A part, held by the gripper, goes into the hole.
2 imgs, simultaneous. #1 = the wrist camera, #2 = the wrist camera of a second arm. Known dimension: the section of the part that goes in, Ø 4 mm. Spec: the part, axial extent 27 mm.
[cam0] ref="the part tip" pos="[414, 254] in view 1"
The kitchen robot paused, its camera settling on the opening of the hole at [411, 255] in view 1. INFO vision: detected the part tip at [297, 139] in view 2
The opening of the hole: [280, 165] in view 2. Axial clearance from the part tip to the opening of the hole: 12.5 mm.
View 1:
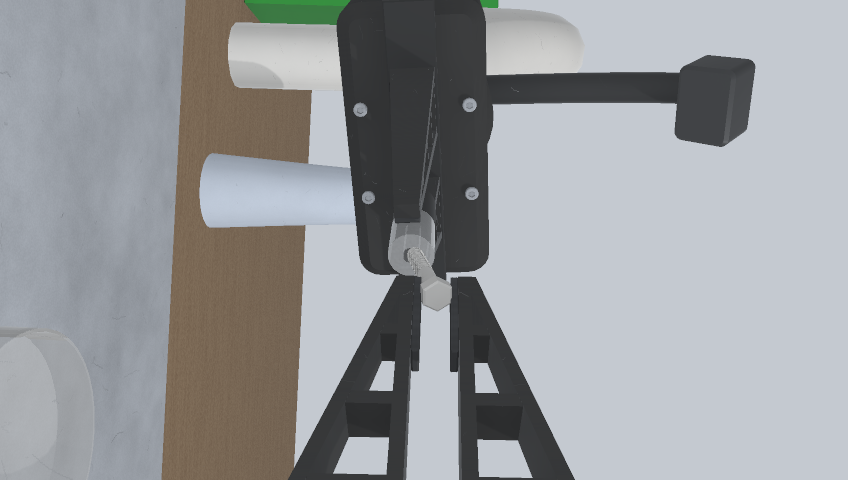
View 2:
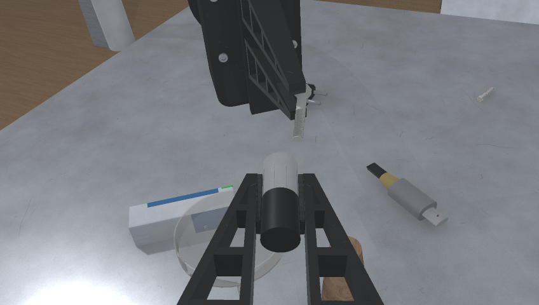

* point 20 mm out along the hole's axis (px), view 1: [408, 293]
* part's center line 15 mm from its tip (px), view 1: [426, 276]
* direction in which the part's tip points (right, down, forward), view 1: [-0.20, -0.32, 0.93]
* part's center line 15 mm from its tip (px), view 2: [300, 109]
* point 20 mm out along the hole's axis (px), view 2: [280, 130]
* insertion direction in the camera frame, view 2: [-0.02, 0.66, -0.76]
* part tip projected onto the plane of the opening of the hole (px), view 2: [298, 161]
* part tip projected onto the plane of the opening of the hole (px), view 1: [416, 232]
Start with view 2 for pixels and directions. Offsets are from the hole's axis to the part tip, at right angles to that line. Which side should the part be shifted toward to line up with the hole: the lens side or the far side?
the far side
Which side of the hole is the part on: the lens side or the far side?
the lens side
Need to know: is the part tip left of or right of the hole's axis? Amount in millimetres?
6.6 mm right
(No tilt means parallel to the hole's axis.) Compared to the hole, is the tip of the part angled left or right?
Left.
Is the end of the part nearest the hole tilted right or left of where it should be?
left
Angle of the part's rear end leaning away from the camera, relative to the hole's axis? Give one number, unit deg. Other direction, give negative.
-13
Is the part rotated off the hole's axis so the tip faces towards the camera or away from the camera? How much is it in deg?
13 degrees away
